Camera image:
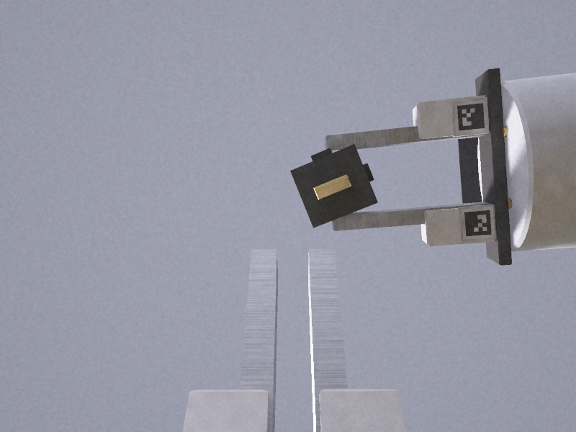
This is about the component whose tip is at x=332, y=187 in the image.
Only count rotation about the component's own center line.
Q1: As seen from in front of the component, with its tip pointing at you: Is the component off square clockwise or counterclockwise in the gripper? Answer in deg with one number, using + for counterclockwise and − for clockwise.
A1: 17
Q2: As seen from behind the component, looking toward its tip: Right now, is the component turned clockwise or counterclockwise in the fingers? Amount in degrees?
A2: Clockwise, 17 degrees
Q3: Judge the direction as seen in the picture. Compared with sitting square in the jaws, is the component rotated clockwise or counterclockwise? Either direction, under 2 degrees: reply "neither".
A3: Counterclockwise
